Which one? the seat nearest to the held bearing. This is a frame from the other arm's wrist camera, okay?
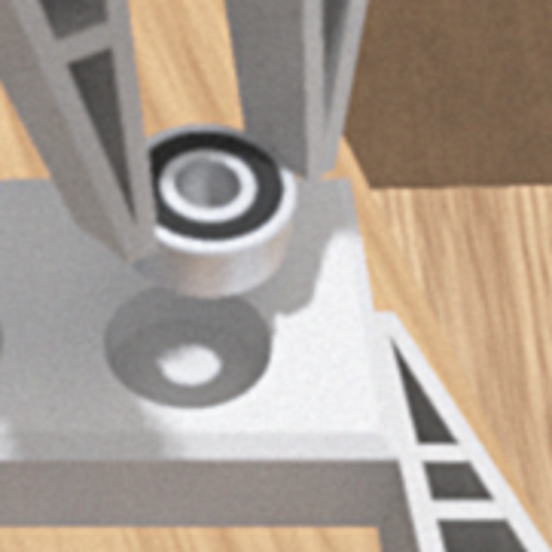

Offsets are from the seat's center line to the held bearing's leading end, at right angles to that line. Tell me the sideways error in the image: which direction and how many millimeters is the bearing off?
Right, 1 mm
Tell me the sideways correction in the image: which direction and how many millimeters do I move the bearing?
Left, 1 mm
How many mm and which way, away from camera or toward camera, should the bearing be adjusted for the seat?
6 mm toward the camera.
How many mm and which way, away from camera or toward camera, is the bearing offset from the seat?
6 mm away from the camera.
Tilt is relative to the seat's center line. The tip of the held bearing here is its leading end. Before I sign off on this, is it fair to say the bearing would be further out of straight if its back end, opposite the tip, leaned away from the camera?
No
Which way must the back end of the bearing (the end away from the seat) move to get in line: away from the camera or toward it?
Away from the camera
